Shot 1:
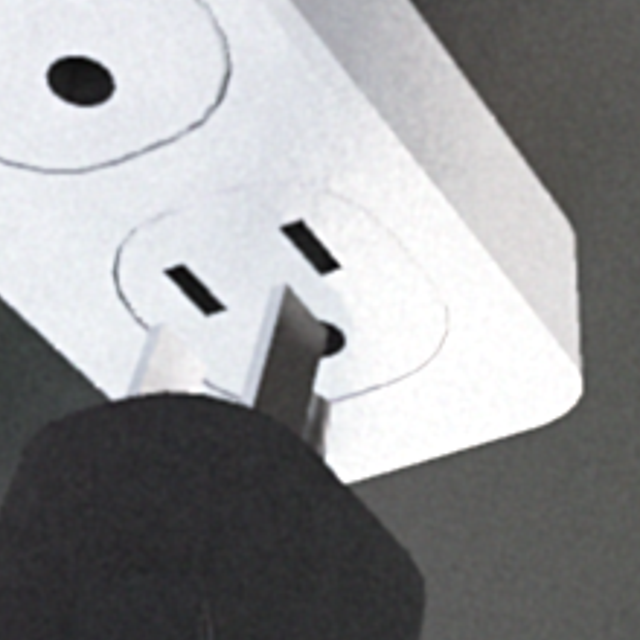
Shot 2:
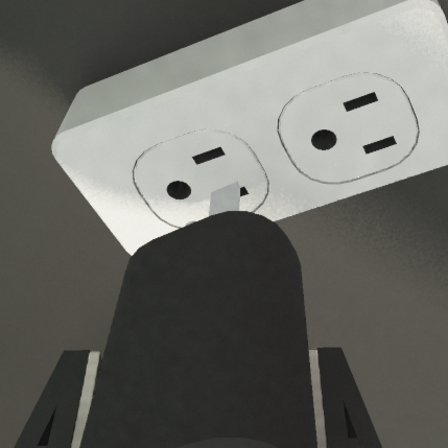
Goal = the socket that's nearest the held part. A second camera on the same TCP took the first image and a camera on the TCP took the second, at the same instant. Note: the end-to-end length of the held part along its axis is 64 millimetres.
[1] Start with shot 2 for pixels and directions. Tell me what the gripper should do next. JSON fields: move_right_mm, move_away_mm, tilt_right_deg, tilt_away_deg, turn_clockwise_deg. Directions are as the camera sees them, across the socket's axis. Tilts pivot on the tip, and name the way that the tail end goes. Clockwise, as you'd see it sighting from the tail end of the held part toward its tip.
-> {"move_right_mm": -4.9, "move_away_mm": -0.2, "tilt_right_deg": -1, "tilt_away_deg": 6, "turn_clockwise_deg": 1}
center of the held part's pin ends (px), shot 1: (272, 362)
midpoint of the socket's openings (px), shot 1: (282, 302)
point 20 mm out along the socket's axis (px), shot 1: (258, 486)
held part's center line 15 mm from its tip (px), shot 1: (232, 510)
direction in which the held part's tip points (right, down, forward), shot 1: [0.15, -0.63, 0.76]
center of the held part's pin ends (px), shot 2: (218, 218)
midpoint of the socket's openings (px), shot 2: (201, 182)
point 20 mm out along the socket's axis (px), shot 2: (191, 245)
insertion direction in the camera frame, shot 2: [-0.01, -0.51, 0.86]
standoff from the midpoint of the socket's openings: 10.9 mm
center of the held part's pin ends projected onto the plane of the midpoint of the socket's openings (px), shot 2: (222, 185)
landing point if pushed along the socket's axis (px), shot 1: (285, 267)
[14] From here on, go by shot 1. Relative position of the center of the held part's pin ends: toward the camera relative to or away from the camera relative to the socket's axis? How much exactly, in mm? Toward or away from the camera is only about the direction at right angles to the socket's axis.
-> 4.9 mm toward
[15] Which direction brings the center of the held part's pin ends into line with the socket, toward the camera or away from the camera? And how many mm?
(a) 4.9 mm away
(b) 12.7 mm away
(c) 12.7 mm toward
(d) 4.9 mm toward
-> a
